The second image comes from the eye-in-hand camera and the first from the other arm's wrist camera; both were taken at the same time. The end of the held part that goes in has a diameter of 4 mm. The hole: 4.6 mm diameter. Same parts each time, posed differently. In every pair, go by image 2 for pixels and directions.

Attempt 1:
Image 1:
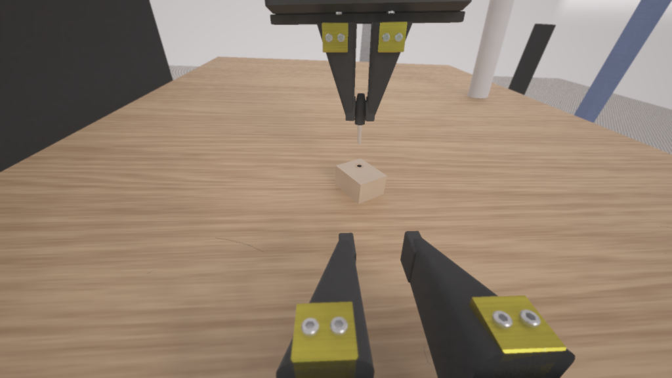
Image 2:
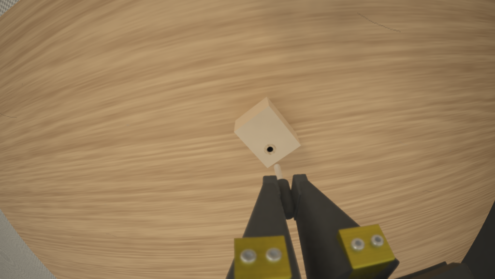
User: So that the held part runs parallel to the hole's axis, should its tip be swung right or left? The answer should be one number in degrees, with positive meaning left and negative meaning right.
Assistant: -3
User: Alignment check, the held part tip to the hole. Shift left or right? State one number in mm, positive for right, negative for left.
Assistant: -3
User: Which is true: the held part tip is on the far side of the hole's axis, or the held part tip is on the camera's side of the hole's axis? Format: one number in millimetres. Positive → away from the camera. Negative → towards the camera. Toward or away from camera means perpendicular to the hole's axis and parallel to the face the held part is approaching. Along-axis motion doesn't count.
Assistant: 0
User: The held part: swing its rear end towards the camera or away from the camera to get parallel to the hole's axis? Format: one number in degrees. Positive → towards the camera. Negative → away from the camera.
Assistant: 4
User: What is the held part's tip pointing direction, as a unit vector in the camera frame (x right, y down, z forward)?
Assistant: [-0.04, -0.51, 0.86]

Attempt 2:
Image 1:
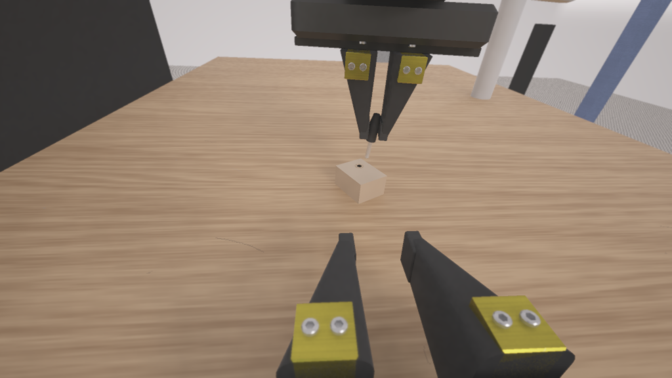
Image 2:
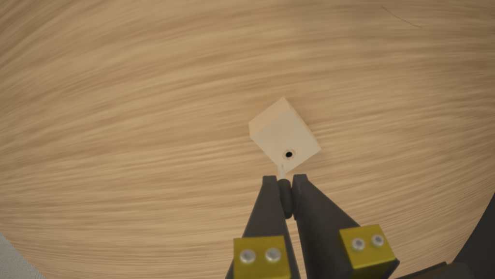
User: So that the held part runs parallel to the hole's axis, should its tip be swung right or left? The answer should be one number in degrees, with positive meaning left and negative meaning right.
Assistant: 4
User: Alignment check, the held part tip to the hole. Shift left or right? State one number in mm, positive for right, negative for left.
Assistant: 7
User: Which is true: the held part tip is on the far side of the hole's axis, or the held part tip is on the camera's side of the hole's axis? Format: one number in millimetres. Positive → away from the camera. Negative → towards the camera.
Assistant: 2
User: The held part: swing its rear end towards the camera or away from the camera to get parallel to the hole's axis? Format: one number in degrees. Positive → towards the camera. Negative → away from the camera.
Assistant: -3
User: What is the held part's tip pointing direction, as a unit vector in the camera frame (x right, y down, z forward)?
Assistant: [0.05, -0.48, 0.87]

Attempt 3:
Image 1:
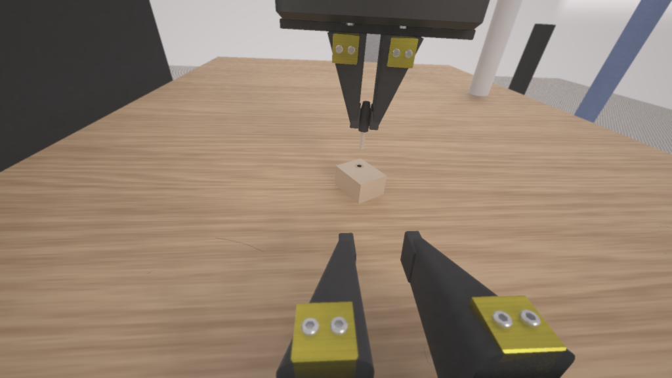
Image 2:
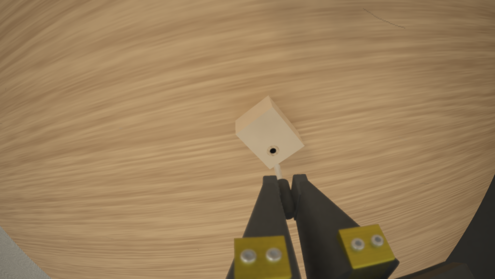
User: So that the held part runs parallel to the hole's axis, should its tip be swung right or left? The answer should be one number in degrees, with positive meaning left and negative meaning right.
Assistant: 0
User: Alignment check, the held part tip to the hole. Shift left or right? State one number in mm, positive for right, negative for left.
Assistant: 0
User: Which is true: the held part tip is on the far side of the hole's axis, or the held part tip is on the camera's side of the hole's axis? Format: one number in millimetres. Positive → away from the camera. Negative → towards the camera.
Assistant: 0
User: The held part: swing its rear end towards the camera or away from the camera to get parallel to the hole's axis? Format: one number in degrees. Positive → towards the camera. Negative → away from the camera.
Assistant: 0
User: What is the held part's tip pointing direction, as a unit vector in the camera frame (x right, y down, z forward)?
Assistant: [-0.04, -0.51, 0.86]
